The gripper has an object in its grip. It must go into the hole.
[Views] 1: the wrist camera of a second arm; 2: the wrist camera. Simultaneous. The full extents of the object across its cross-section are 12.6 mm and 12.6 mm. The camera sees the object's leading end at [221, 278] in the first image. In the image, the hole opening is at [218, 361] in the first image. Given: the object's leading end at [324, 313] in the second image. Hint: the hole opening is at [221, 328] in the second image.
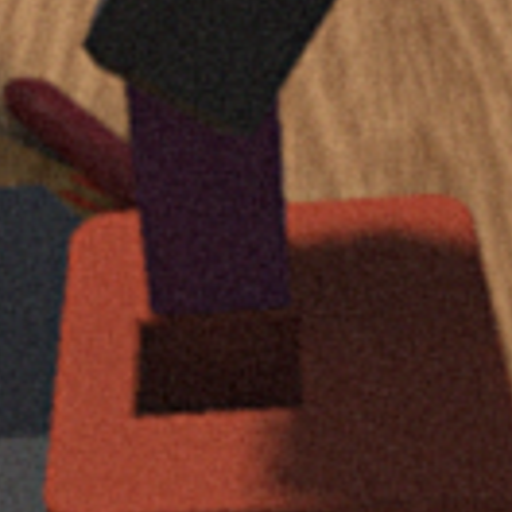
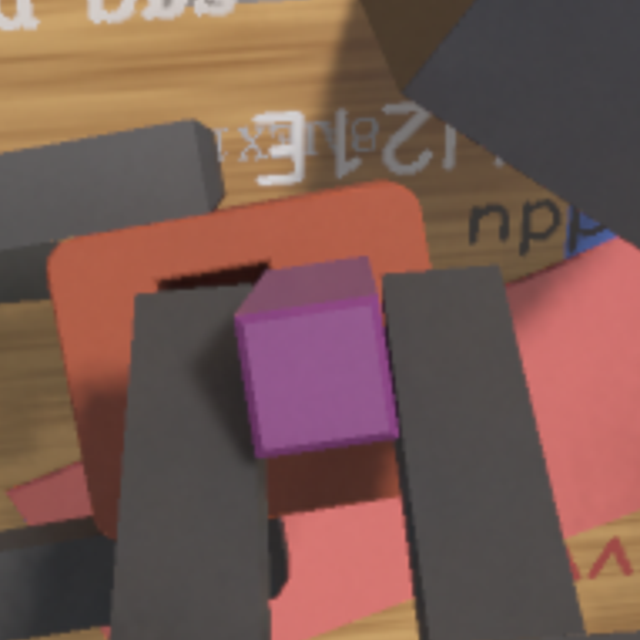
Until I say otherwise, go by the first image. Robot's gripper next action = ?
Move the object 0.8 mm left and 12.9 mm towards the camera. Then slide it straight in.
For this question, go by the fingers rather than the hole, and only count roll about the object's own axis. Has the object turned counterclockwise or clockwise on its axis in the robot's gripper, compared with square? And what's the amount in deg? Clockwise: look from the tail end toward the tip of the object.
4° counterclockwise
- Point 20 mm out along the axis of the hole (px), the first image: [201, 155]
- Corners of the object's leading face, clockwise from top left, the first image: [163, 250], [280, 244], [282, 309], [158, 315]
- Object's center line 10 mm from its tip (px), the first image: [213, 183]
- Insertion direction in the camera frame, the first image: [0.06, 0.79, 0.61]
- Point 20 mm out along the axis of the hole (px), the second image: [207, 347]
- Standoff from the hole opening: 0.1 mm
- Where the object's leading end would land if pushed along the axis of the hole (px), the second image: [324, 313]
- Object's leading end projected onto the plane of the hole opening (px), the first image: [221, 280]
